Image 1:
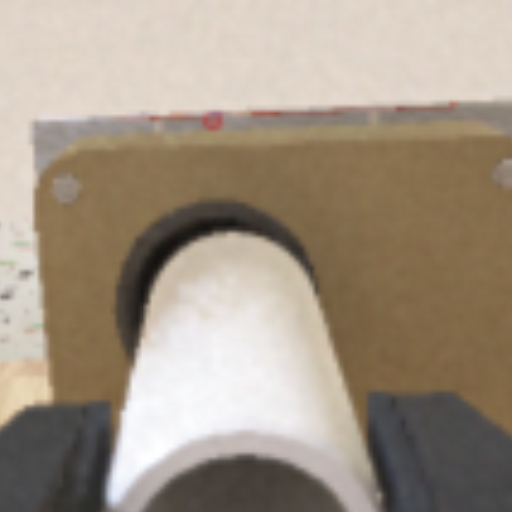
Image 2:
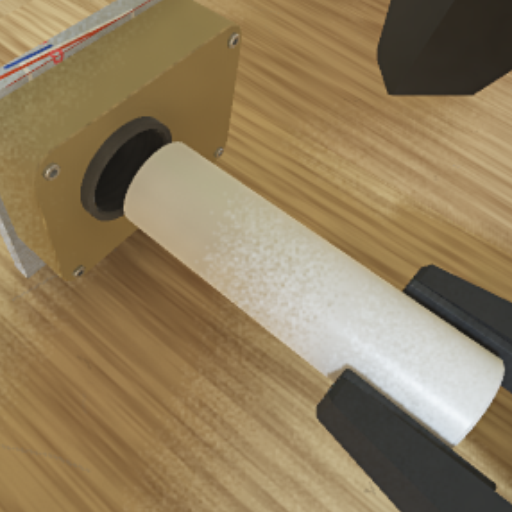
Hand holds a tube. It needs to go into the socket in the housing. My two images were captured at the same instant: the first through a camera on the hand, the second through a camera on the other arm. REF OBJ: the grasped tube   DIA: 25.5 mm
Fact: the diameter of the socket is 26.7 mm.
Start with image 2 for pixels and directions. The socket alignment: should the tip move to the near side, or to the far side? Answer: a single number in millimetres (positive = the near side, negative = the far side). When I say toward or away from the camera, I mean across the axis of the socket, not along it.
1.1

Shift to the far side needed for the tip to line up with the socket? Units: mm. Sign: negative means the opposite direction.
-1.1
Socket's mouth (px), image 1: (217, 309)
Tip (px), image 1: (232, 319)
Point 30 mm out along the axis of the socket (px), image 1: (215, 362)
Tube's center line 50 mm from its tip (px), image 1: (237, 423)
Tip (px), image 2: (157, 182)
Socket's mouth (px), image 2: (132, 173)
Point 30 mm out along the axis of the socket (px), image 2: (215, 237)
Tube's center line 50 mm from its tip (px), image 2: (311, 295)
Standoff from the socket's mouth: 7.1 mm
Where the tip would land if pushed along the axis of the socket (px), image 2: (138, 168)
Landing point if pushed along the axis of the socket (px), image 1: (232, 308)
